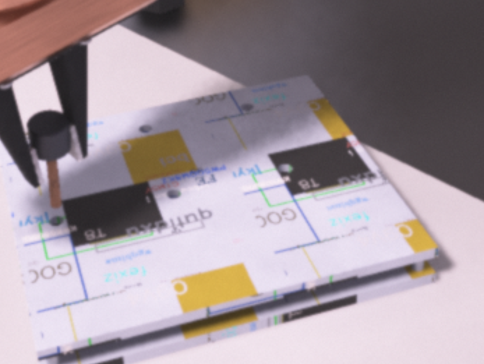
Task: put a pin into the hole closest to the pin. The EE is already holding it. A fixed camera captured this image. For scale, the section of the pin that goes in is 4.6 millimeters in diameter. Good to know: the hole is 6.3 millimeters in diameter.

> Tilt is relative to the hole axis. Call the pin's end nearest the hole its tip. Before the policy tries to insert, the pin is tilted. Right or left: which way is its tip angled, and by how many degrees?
Left, 2 degrees
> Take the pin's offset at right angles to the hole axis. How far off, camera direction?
1.8 mm too close to the camera.
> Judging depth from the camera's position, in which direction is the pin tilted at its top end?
Toward the camera's position
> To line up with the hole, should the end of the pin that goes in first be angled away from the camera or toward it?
toward
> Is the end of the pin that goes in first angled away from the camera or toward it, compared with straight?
away
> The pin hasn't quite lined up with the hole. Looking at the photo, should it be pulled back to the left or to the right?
It should be pulled back to the left.
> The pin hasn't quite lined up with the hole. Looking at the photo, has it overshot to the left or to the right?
It has overshot to the right.
